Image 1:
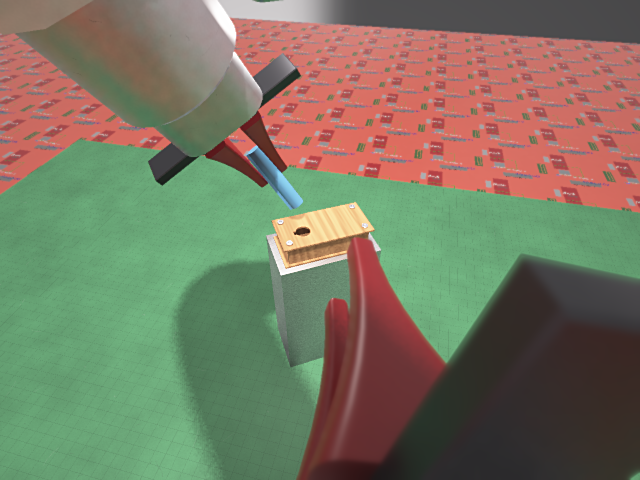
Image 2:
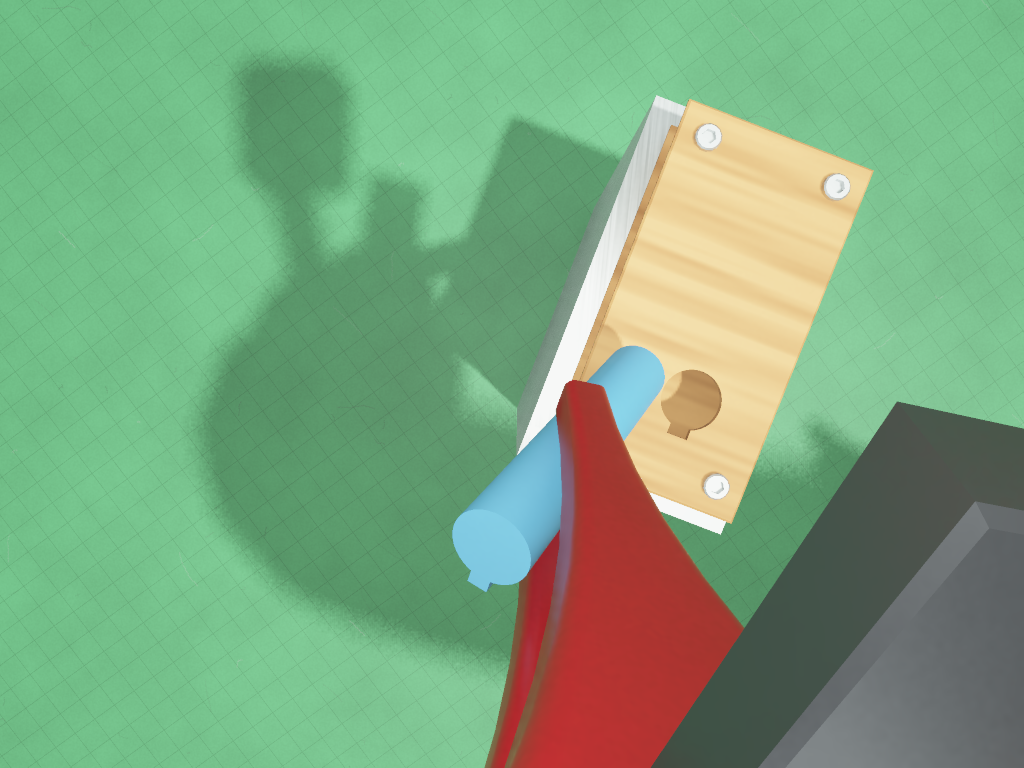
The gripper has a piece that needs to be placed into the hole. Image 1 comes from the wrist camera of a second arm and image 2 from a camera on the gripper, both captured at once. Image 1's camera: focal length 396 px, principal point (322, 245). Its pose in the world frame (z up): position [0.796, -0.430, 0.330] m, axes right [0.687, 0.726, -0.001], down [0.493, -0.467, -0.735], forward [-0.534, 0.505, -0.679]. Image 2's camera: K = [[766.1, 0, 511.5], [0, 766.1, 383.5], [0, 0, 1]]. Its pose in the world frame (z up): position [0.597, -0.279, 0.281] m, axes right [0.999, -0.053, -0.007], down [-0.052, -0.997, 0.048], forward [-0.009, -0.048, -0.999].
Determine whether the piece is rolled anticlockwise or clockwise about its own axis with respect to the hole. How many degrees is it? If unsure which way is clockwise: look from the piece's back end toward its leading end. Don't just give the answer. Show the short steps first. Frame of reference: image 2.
Across its leading end, its midline runs from (609, 360) to (662, 387)
Matched to the hole, that would run from (608, 361) to (662, 386)
So it's rolled about 2° clockwise
=> Clockwise, 2°
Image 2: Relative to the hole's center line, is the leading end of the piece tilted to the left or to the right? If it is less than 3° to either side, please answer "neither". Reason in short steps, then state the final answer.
Leading end at (635, 373)
30 mm back along its center line: (562, 461)
If it were straight, that would be at (673, 382)
The difference has a component of 104.8 px to the left
At about 7.9 px/mm, that's 104.8 / 7.9 = 13.3 mm
Its back end leans asin(13.3 / 30) = 26° that way, so its leading end points to the right
=> Right
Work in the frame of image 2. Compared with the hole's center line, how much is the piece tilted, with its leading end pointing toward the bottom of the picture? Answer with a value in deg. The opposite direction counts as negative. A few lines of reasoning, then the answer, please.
Leading end at (635, 373)
30 mm back along its center line: (562, 461)
If it were straight, that would be at (673, 382)
The difference has a component of 83.6 px toward the bottom of the picture
At about 7.87 px/mm, that's 83.6 / 7.87 = 10.6 mm
Its back end leans asin(10.6 / 30) = 21° that way, so its leading end points toward the top of the picture
=> -21
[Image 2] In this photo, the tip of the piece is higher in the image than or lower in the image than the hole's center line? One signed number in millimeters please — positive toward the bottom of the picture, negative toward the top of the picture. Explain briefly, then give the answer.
Leading end at (635, 373), hole at (691, 400)
Gap along the axis ≈ 14.9 mm
Pushed straight in, it lands at (622, 370)
Its miss has a component of 29.3 px toward the top of the picture
Scale that way ≈ 5.51 px/mm
Offset = 29.3 / 5.51 = 5.3 mm
=> -5.3
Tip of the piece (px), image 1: (297, 204)
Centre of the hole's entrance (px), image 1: (303, 231)
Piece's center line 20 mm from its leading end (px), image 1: (280, 183)
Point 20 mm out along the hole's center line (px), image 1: (302, 209)
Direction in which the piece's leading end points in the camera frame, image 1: [0.56, 0.68, 0.48]
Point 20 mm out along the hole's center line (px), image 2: (720, 408)
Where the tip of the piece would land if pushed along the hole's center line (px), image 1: (298, 220)
